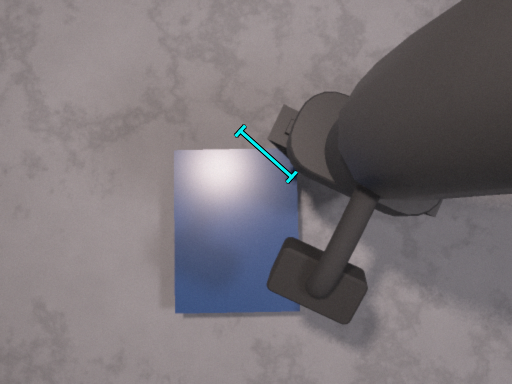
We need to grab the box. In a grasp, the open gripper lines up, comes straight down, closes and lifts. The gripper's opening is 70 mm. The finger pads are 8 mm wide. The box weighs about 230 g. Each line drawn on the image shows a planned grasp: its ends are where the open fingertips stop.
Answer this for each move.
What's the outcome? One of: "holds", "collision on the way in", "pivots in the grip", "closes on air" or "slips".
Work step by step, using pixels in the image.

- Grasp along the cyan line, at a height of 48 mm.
Open fingertips: (240, 130) and (291, 176)
Way in: clear.
Between the pads: nothing. They close 5 mm short of it.
Answer: closes on air
